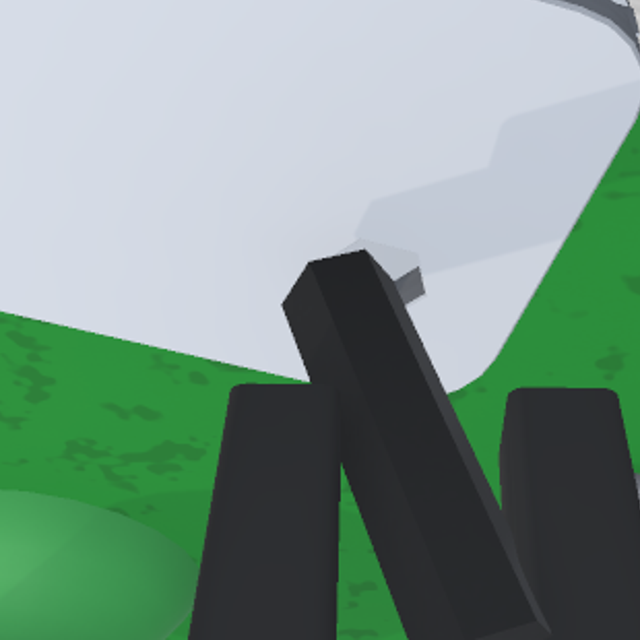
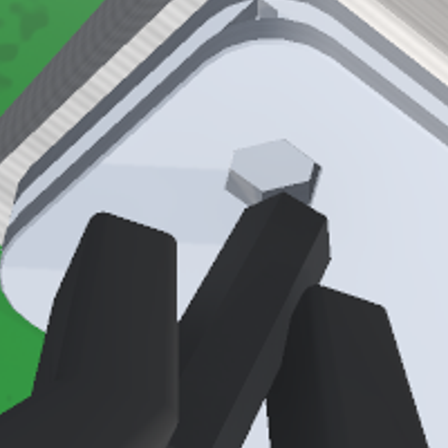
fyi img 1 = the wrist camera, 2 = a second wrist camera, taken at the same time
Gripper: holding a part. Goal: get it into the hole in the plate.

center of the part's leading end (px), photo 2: (287, 233)
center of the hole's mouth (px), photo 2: (272, 179)
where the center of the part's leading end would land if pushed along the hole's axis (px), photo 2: (288, 207)
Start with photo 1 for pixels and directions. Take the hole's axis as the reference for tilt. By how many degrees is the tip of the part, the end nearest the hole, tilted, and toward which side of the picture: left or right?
18° to the left
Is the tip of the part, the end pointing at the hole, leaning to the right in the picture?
No
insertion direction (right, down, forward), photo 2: [0.05, -0.51, 0.86]
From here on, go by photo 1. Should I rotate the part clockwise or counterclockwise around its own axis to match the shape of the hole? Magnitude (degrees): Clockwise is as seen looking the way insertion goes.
clockwise, 19 degrees
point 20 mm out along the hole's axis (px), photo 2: (269, 305)
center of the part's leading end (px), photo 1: (337, 291)
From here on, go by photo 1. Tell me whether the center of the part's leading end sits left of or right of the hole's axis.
left
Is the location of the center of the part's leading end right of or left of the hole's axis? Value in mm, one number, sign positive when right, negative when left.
-3.3
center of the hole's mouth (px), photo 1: (371, 281)
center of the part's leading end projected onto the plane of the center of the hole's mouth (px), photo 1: (338, 259)
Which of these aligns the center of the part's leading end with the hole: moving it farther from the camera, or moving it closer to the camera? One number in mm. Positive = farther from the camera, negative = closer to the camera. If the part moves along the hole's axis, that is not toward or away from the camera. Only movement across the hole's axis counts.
3.1
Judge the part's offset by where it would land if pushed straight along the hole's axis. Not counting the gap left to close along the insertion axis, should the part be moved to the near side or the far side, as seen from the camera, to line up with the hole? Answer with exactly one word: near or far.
far
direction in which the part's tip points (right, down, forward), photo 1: [-0.31, -0.54, 0.78]
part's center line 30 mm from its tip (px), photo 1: (448, 553)
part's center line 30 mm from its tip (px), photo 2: (196, 407)
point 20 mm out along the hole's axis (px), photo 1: (372, 447)
